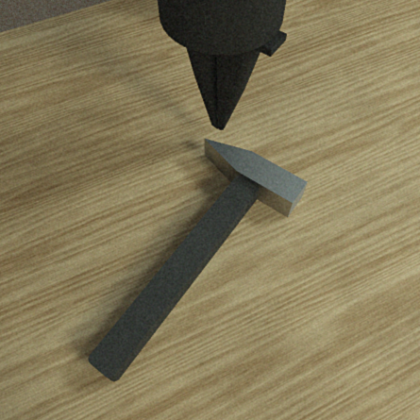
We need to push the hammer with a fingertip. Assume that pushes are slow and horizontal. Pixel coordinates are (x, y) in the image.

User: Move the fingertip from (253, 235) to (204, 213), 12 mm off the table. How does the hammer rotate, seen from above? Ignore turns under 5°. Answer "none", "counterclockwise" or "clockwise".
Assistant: clockwise

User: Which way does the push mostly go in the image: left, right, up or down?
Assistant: left
